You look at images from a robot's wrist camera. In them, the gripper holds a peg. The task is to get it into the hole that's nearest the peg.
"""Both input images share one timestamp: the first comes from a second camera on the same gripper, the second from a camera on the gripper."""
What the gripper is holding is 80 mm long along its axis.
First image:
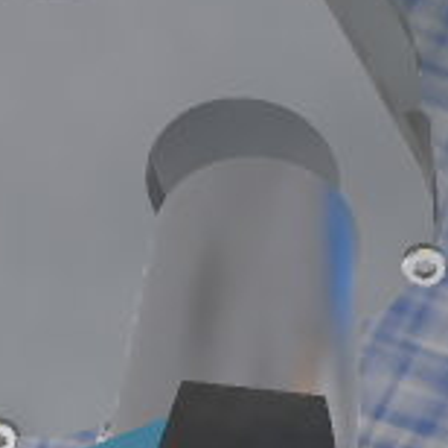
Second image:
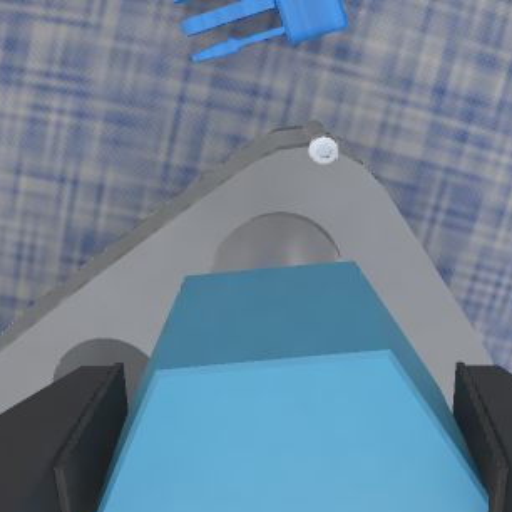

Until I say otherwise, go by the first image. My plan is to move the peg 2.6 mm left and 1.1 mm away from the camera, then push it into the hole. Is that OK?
Yes. It's already straight, so go ahead.
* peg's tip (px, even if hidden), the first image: [257, 237]
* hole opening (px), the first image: [242, 183]
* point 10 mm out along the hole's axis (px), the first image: [237, 226]
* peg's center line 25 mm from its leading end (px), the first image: [242, 371]
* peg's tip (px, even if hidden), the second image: [275, 279]
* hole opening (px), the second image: [280, 272]
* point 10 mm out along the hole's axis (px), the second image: [281, 287]
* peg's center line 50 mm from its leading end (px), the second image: [281, 394]
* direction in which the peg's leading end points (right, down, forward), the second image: [-0.07, -0.43, 0.90]
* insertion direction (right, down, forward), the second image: [-0.06, -0.42, 0.90]
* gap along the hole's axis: 13.3 mm
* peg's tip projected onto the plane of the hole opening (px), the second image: [275, 260]
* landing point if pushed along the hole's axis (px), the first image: [263, 179]
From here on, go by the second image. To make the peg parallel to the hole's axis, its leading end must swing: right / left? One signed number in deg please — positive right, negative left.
0
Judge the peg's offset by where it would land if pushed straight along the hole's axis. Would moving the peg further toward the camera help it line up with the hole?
No
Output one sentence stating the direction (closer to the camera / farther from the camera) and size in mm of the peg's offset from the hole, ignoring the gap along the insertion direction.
The peg is 2.6 mm closer to the camera.
